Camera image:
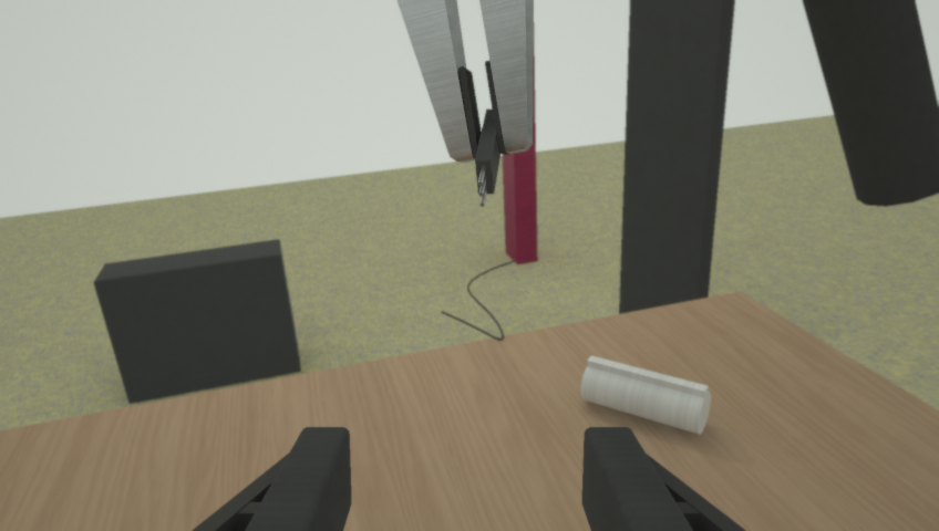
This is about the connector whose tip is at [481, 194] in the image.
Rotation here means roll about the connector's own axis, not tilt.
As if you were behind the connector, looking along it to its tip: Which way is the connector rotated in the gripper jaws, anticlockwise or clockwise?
Anticlockwise

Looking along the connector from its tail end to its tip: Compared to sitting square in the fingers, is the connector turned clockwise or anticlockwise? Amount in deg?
11° anticlockwise

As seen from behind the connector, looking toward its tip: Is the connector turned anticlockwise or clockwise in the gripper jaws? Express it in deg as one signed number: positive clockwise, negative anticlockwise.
-11
